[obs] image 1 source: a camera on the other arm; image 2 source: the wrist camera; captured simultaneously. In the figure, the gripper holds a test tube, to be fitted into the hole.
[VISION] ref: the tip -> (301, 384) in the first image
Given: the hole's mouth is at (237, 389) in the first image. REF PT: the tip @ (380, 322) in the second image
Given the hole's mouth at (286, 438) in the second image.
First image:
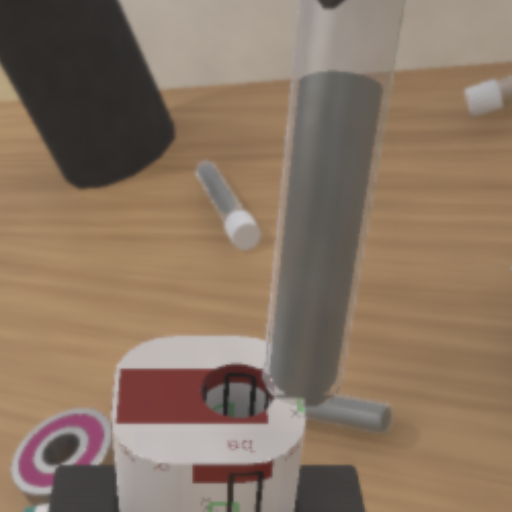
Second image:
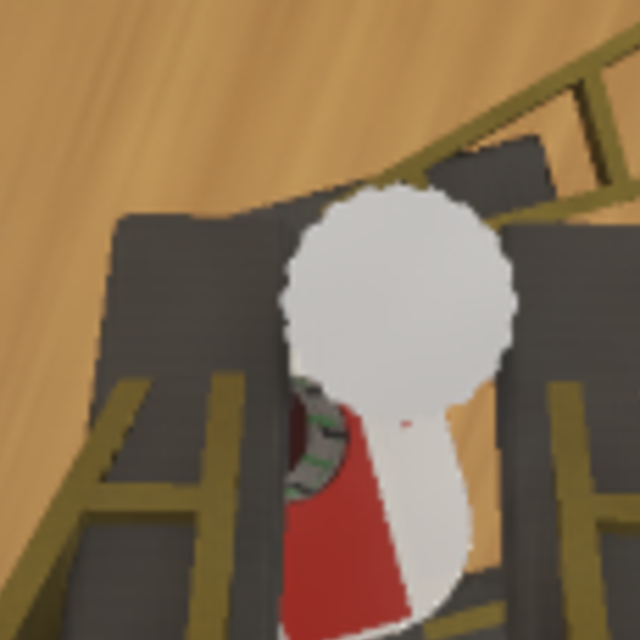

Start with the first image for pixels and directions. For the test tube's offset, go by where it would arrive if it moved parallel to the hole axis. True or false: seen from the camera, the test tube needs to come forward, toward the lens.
False
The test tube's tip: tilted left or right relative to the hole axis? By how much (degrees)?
1 degree left
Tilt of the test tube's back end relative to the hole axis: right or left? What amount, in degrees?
1 degree right
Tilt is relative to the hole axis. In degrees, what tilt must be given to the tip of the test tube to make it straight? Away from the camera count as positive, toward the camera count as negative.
+7°
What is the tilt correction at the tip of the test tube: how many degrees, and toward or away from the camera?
7° away from the camera
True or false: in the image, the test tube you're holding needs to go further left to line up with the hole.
True
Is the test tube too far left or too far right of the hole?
right
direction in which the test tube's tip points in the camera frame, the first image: [-0.03, 0.79, 0.61]
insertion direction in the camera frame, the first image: [0.00, 0.72, 0.70]
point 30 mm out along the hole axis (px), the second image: (333, 450)
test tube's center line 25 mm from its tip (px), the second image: (386, 316)
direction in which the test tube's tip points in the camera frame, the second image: [-0.01, 0.15, 0.99]
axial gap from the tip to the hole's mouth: 9.1 mm
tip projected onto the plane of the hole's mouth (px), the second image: (364, 324)
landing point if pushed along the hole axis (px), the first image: (294, 436)
